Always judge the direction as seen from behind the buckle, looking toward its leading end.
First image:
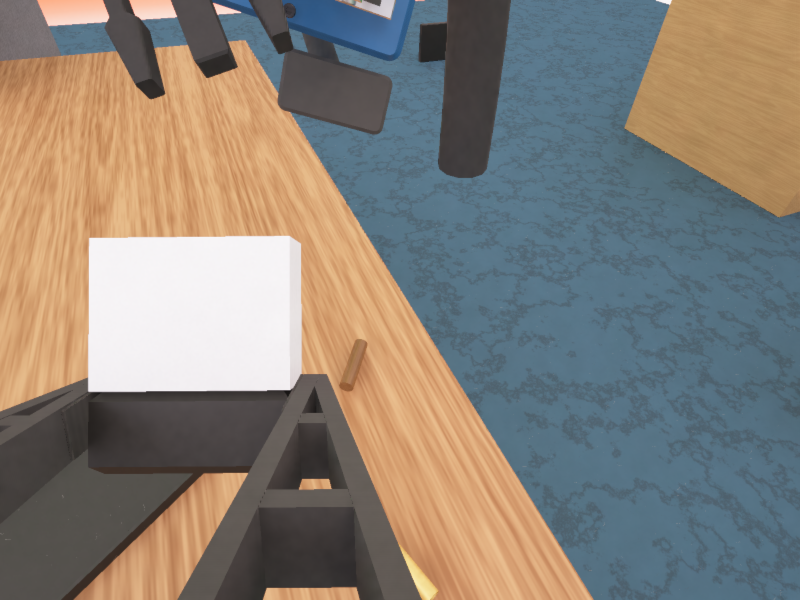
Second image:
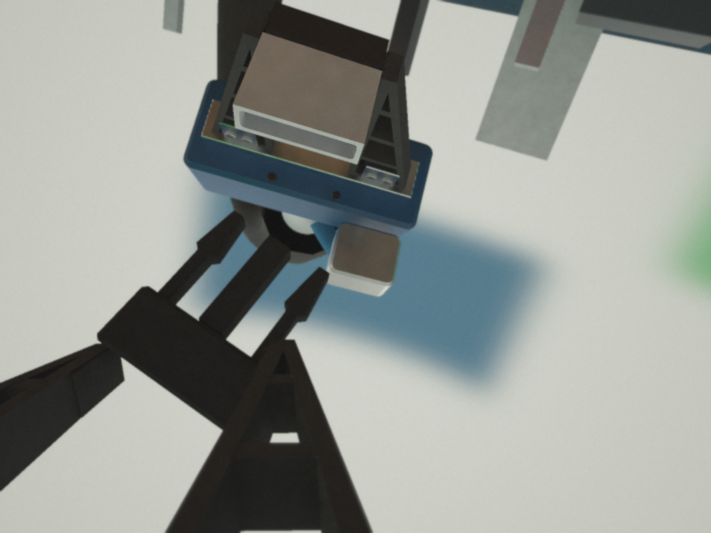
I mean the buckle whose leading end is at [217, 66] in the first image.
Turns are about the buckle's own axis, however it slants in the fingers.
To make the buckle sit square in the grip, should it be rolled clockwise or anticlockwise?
anticlockwise
